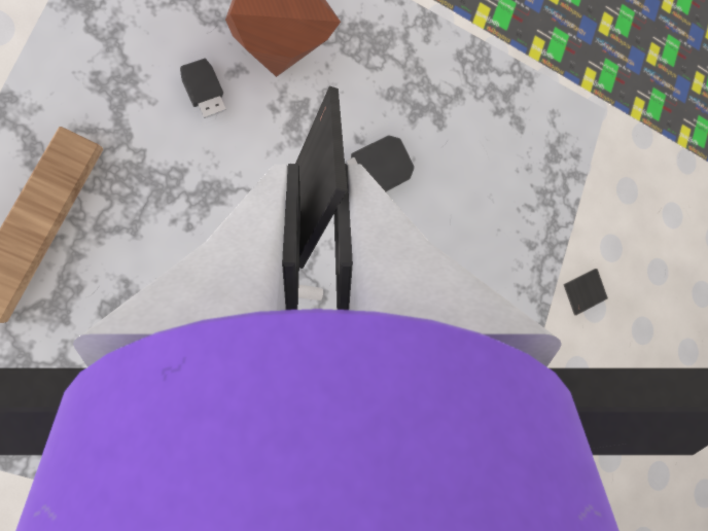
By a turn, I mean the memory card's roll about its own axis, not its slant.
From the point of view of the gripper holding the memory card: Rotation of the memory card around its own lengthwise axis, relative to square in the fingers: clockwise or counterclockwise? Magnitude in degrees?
clockwise, 20.0 degrees
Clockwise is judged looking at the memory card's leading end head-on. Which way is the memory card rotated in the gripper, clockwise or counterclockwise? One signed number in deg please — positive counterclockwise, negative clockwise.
+20.0
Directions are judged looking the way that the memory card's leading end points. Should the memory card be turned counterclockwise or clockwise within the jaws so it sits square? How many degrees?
counterclockwise, 20.0 degrees
